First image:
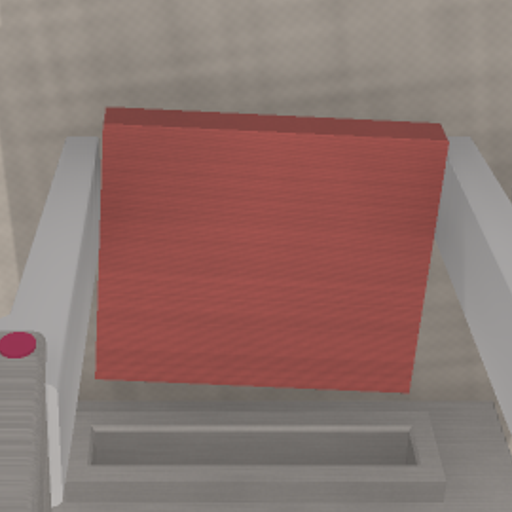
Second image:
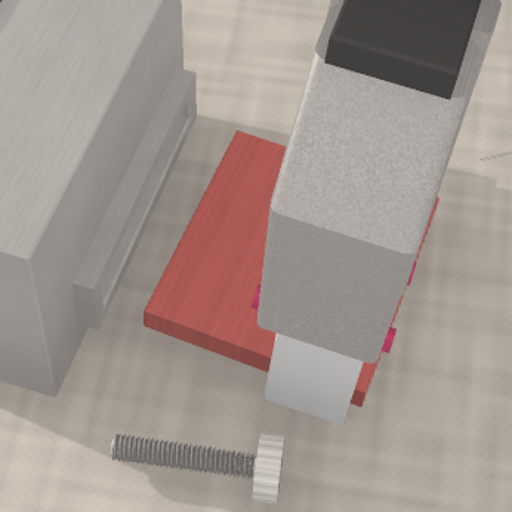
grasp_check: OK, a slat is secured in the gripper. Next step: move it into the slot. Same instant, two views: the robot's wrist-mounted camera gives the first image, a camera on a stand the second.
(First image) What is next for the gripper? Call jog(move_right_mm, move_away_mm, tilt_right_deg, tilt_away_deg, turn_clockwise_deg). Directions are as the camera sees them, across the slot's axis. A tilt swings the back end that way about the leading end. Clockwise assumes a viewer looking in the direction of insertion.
jog(0.7, -6.7, -3, -3, 0)
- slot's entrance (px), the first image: [253, 445]
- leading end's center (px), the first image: [251, 374]
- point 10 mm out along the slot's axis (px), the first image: [254, 403]
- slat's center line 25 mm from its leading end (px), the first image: [262, 261]
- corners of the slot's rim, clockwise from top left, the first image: [94, 428], [409, 428], [417, 462], [90, 462]
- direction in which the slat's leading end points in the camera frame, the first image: [-0.06, 0.93, 0.36]
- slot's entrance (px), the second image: [149, 196]
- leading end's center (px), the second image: [192, 223]
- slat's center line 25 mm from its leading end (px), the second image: [290, 258]
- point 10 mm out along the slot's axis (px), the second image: [189, 206]
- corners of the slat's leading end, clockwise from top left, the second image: [236, 129], [235, 146], [143, 326], [143, 310]
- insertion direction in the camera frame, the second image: [-0.94, -0.25, 0.22]
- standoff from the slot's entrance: 10.5 mm
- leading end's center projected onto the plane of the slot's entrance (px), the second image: [150, 212]
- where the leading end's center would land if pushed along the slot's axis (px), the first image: [250, 417]
